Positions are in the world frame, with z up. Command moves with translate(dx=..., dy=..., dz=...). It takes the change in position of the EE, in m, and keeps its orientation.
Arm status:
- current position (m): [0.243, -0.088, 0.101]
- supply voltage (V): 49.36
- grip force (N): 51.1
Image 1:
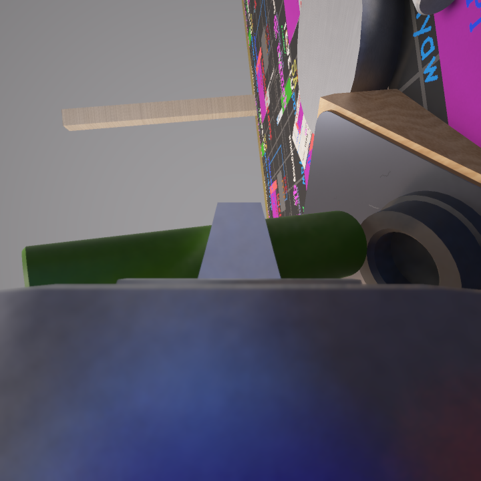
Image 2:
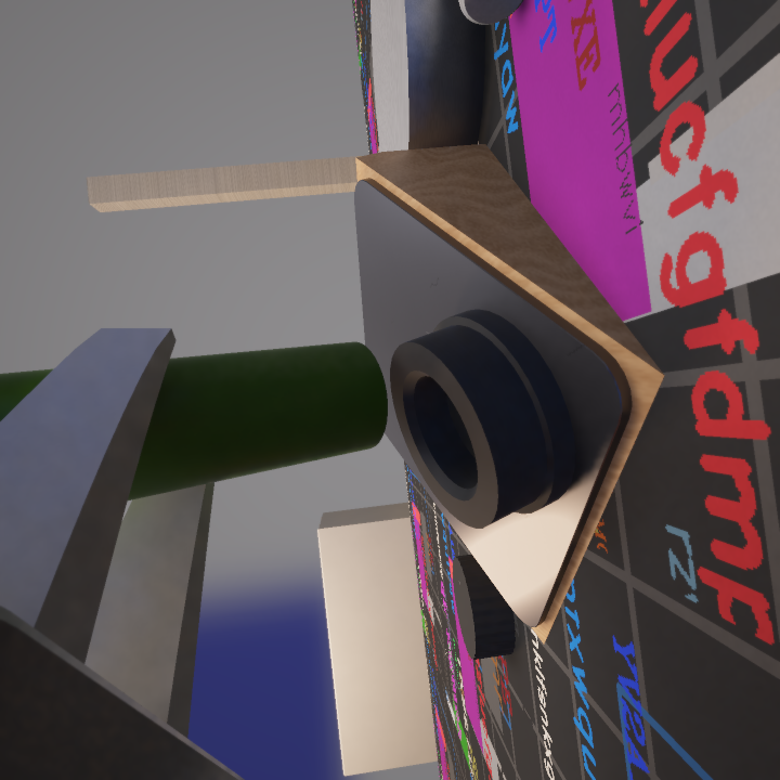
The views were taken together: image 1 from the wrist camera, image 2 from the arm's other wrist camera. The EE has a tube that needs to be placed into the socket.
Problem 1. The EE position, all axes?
[0.243, -0.088, 0.101]
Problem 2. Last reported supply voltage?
49.36 V
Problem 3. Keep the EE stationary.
translate(dx=0.000, dy=0.000, dz=0.000)
